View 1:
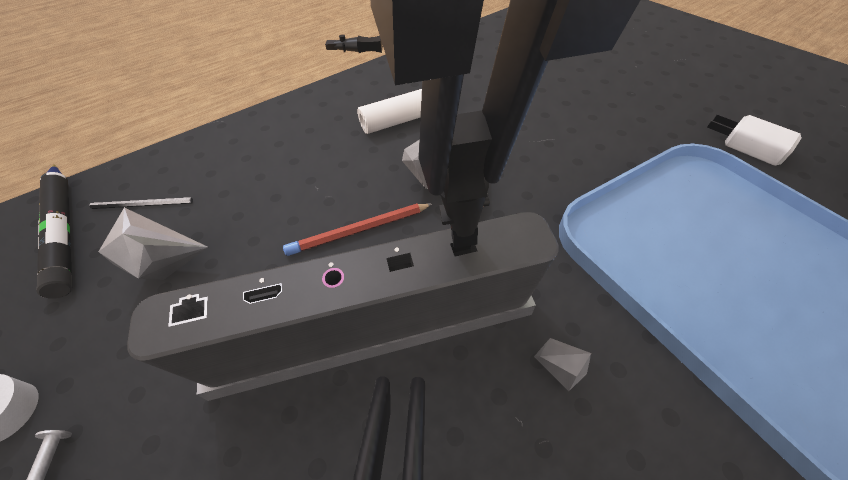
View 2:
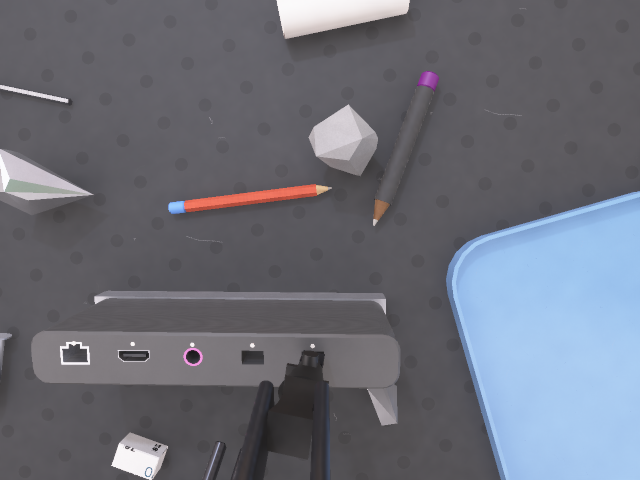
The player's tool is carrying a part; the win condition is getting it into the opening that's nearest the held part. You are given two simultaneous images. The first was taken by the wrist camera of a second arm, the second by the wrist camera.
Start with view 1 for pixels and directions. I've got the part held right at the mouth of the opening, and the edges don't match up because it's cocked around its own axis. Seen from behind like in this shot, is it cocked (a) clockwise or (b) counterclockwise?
a

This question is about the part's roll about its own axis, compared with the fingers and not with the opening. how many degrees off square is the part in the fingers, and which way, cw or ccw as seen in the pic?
8° cw

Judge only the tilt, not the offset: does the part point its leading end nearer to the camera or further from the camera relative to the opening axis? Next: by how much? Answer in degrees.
0°

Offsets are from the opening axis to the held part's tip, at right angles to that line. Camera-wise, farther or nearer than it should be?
Farther

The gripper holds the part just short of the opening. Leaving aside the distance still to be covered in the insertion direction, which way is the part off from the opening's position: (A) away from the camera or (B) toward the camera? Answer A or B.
A

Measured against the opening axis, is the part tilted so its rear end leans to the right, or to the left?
Left
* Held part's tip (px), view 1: (464, 240)
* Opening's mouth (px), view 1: (463, 247)
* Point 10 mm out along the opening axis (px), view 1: (466, 235)
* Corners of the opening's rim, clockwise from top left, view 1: (449, 243), (472, 238), (477, 251), (454, 256)
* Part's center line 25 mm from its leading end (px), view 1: (463, 205)
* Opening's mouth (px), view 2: (312, 358)
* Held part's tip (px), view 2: (313, 358)
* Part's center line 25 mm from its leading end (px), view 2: (305, 381)
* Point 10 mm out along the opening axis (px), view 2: (311, 368)
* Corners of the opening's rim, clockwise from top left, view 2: (301, 351), (323, 351), (323, 365), (301, 365)
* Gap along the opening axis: 3.2 mm
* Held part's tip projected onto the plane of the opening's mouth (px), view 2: (313, 355)
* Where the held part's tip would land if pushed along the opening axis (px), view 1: (463, 244)

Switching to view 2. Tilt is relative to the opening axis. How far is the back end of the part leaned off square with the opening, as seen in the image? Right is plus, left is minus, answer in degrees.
-5°

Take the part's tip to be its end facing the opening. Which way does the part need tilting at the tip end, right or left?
Left

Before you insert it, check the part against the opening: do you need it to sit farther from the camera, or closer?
Farther
